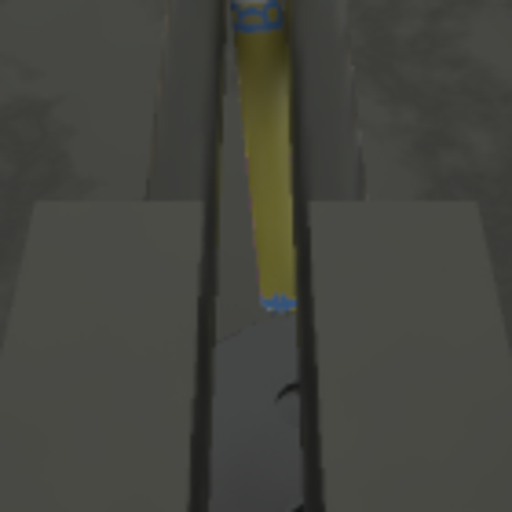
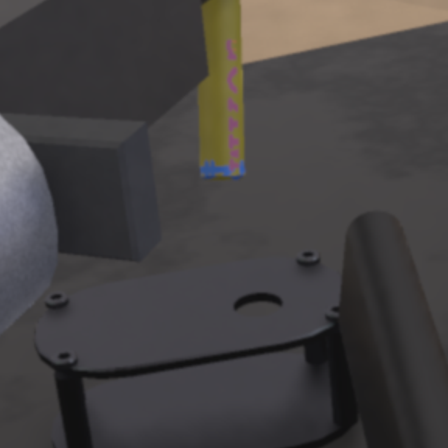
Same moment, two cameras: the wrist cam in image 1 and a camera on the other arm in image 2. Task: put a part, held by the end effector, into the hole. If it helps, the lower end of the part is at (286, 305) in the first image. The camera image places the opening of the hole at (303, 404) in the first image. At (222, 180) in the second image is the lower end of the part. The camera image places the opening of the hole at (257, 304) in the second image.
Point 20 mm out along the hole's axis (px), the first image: (305, 323)
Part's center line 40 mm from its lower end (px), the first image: (262, 60)
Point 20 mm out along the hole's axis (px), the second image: (248, 211)
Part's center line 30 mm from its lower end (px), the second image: (218, 16)
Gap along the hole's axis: 27 mm
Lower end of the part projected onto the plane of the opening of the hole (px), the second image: (236, 309)
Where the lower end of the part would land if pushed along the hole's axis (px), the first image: (284, 417)

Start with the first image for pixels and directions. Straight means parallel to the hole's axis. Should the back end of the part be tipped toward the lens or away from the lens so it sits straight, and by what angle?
Toward the lens, 23°

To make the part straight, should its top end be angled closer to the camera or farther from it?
It should be angled closer to the camera.

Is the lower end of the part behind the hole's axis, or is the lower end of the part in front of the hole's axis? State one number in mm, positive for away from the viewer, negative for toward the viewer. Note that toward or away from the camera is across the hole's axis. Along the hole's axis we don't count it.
-3

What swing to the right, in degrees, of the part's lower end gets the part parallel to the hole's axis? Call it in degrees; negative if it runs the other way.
-7

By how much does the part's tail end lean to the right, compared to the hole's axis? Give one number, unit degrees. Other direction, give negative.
-7
